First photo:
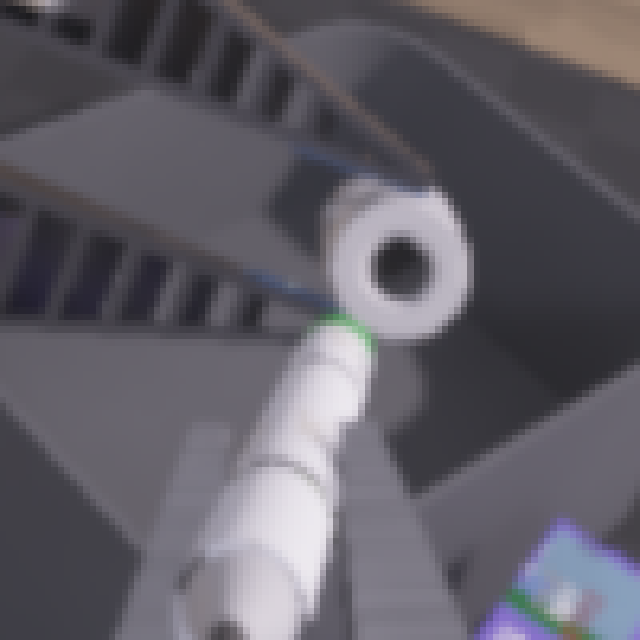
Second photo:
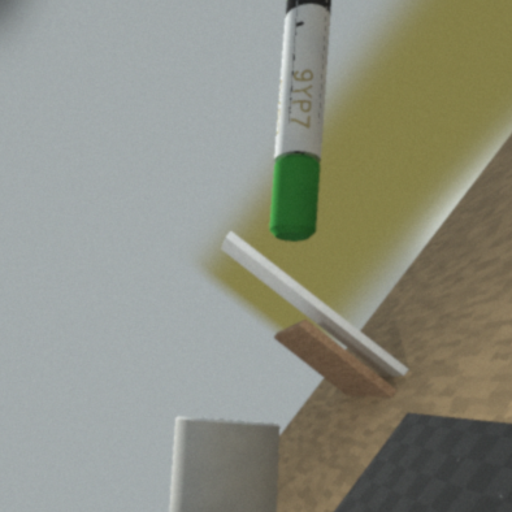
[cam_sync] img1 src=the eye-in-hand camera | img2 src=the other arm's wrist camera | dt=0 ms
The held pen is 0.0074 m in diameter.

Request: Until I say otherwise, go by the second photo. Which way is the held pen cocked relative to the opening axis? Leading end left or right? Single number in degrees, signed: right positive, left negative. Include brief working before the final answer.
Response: Leading end at [292, 236]
30 mm back along its center line: [304, 62]
If it were straight, that would be at [298, 67]
The difference has a component of 5.6 px right
At about 6.08 px/mm, that's 5.6 / 6.08 = 0.9 mm
Its tail end leans asin(0.9 / 30) = 2° that way, so its leading end points left
Answer: -2

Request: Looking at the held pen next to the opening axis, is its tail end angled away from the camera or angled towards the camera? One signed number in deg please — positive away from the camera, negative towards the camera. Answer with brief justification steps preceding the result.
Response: If it were straight, the held pen would be seen about 108° from end-on
It's seen about 106° from end-on
Its tail end leans 108 - 106 = 2° towards the camera, so its leading end points away from the camera
Answer: -2

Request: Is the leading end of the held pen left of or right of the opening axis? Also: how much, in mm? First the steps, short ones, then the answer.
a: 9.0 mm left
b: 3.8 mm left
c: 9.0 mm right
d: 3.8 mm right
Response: Leading end at [292, 236], opening at [227, 419]
Gap along the axis ≈ 29.9 mm
Pushed straight in, it lands at [285, 424]
Its miss has a component of 58.0 px right
Scale that way ≈ 6.41 px/mm
Offset = 58.0 / 6.41 = 9.0 mm
Answer: c
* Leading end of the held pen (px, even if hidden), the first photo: [337, 348]
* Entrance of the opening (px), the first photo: [399, 269]
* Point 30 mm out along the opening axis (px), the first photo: [409, 291]
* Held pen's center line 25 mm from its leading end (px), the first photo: [326, 378]
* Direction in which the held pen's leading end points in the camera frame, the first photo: [0.07, 0.12, 0.99]
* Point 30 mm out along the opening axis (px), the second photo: [236, 242]
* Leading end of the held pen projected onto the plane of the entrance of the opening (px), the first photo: [336, 320]
